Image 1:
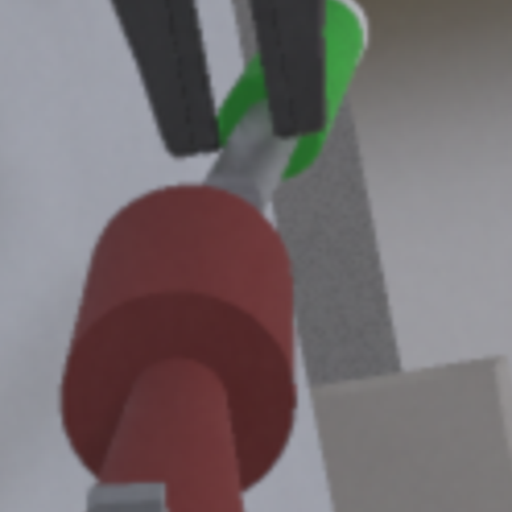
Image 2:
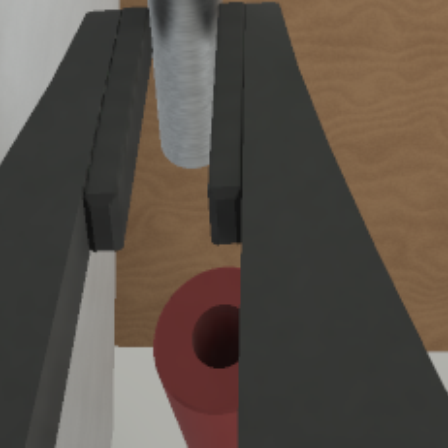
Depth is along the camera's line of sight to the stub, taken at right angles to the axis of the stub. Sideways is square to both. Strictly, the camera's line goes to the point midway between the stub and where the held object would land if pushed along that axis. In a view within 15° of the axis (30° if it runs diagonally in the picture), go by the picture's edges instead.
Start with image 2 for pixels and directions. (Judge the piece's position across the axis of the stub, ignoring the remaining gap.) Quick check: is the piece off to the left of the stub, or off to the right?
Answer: It's off to the right.
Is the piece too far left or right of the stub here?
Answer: right
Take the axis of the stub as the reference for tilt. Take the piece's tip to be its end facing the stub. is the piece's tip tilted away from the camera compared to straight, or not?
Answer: no
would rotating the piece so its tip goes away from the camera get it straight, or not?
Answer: yes
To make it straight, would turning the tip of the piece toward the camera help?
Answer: No
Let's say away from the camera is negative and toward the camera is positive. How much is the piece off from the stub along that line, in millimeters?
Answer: +2 mm
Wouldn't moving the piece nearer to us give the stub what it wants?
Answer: No
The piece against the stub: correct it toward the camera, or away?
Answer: away
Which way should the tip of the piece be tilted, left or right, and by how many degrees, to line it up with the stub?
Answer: Right, 6 degrees
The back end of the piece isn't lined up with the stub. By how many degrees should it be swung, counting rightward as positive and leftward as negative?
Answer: -6°
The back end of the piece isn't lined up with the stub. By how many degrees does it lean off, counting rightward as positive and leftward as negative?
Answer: +6°
